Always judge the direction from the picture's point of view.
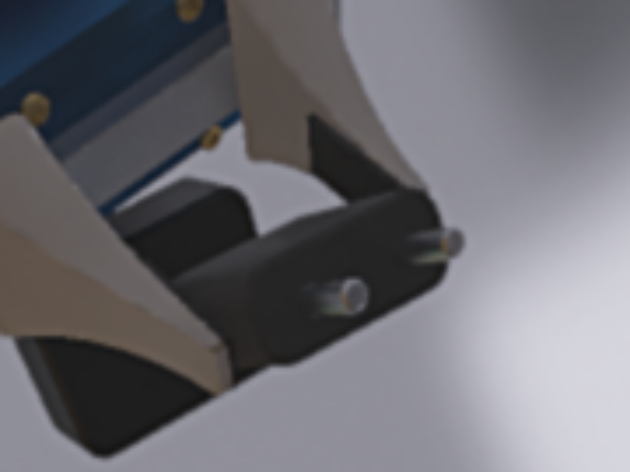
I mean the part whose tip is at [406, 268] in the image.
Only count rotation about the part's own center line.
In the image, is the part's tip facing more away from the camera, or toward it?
Toward
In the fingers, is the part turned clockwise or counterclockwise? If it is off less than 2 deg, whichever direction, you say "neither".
Clockwise
